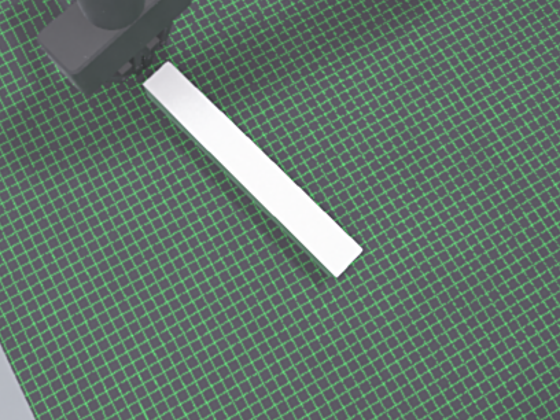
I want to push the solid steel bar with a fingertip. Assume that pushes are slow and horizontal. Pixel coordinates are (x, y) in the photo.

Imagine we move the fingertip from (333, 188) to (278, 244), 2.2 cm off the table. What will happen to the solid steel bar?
It slides, and turns clockwise by about 25° (seen from above).
